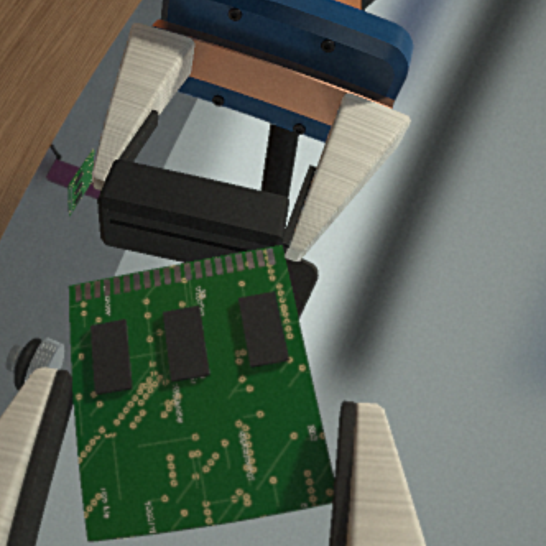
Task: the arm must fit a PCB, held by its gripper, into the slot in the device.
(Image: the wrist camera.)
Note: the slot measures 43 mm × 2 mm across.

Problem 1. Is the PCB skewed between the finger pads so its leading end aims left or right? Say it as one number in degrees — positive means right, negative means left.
-17
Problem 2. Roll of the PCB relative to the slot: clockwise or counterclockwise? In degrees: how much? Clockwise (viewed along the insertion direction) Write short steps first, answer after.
Across its leading end, its midline runs from (71, 286) to (281, 246)
Matched to the slot, that would run from (64, 273) to (278, 260)
So it's rolled about 14° counterclockwise
So: 14° counterclockwise
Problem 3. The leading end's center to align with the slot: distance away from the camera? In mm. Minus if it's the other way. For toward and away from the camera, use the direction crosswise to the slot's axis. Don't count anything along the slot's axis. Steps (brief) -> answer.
Leading end at (173, 266), slot at (186, 237)
Gap along the axis ≈ 28.6 mm
Pushed straight in, it lands at (204, 160)
Its miss has a component of 78.8 px toward the camera
Scale that way ≈ 2.55 px/mm
Offset = 78.8 / 2.55 = 30.9 mm
So: 30.9
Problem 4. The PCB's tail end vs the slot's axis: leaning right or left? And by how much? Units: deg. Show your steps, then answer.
Leading end at (173, 266)
30 mm back along its center line: (193, 417)
If it were straight, that would be at (136, 413)
The difference has a component of 56.9 px right
At about 5.86 px/mm, that's 56.9 / 5.86 = 9.7 mm
Its tail end leans asin(9.7 / 30) = 19° that way, so its leading end points left
So: 19° right
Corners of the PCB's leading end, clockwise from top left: (69, 284), (280, 244), (281, 248), (72, 288)
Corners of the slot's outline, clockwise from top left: (108, 218), (265, 253), (264, 257), (109, 223)
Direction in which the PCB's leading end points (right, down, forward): [-0.20, -0.88, 0.43]
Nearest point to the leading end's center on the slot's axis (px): (161, 333)
